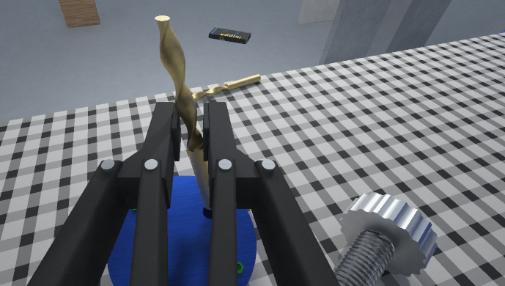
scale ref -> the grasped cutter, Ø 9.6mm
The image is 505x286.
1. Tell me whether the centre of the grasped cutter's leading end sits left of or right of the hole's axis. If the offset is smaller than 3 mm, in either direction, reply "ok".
ok
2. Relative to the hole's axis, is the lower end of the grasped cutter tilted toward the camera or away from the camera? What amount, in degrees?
toward, 5 degrees
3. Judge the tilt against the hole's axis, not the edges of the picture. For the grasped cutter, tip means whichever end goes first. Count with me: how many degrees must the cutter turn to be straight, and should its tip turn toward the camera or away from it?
5 degrees, away from the camera.
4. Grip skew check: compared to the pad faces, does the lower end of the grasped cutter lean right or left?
right
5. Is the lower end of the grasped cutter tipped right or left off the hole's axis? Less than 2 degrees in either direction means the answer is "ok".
right
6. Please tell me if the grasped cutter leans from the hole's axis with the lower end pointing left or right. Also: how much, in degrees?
right, 11 degrees
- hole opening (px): (210, 211)
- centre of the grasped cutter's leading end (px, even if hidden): (211, 203)
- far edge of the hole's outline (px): (210, 204)
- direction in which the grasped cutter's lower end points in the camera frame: [0.19, 0.78, 0.60]
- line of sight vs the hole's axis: 29 degrees
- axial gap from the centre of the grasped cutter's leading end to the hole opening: 12.0 mm
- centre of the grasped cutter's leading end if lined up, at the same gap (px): (211, 201)
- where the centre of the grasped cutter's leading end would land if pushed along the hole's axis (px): (210, 213)
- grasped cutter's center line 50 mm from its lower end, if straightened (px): (213, 148)
